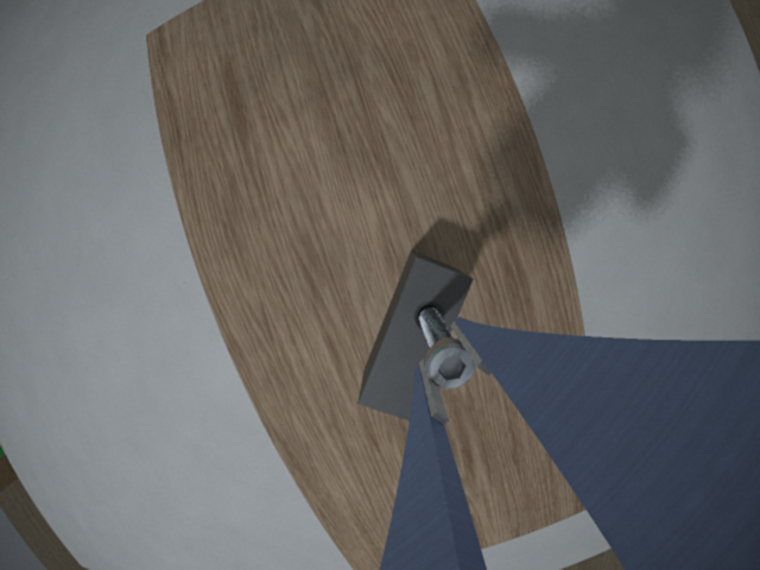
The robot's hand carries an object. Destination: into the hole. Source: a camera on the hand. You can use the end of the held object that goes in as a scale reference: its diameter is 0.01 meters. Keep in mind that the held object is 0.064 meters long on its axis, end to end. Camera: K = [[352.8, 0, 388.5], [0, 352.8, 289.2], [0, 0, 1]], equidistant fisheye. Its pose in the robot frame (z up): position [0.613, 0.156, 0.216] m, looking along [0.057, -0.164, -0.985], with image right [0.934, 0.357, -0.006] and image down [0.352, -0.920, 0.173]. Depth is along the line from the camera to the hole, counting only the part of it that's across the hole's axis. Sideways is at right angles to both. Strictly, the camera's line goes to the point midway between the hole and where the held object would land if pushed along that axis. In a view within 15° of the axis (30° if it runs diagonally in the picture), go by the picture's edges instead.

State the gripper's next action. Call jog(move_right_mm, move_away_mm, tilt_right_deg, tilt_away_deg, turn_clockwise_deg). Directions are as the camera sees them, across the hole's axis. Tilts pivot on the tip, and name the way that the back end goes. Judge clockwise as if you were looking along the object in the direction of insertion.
jog(0.1, -0.1, 0, 0, 0)

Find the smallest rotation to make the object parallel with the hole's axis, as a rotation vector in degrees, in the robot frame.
[0, 0, 0]

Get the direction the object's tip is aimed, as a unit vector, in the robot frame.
[0.00, 0.00, -1.00]

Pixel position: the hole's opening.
[429, 316]

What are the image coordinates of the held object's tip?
[429, 317]

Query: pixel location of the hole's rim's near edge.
[425, 306]

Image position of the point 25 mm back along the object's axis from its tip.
[436, 332]

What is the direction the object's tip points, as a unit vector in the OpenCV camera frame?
[0.00, -0.17, 0.99]

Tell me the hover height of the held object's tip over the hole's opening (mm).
1 mm

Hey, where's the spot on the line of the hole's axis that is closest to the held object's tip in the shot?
[430, 316]
